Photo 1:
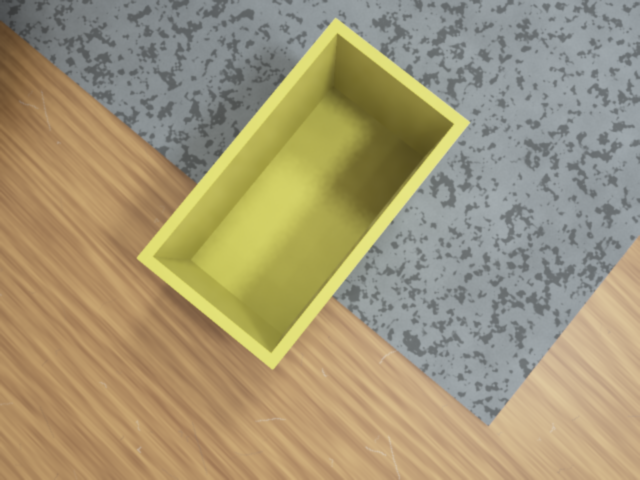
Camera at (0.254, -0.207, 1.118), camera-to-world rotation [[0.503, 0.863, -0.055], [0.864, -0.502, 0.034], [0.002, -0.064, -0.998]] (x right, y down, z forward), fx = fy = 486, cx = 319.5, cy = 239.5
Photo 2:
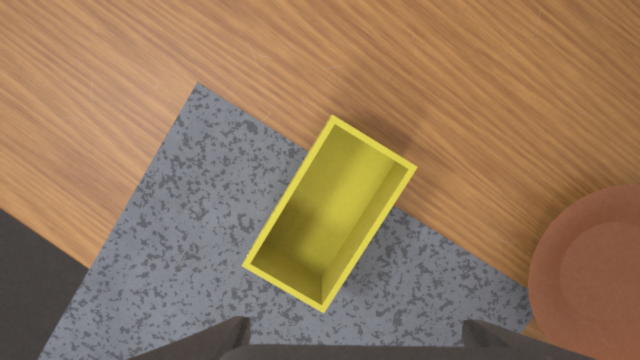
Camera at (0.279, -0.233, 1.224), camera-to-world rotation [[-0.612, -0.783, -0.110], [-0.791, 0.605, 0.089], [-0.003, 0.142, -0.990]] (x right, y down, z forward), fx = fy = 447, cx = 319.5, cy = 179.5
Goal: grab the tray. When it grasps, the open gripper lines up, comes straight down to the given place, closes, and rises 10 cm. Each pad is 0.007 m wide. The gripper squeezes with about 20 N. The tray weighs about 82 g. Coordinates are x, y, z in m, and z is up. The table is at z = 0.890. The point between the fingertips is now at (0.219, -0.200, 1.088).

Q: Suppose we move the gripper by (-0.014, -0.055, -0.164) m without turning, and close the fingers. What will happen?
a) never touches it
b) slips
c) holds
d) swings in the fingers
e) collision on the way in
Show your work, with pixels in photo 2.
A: Open fingertips: (364, 182) and (464, 184)
Their height above the table: 0.034 m
Way in: clear.
The fingers overlap it by 0.021 m from their tips.
Width at the pads: 0.012 m
Once gripped, the pads press on it about 15° from head-on.
Weight: about 82 g
Center of mass: (327, 207), 0.049 m horizontally from the middle of where it's gripped
The pads can hold that.
Answer: c
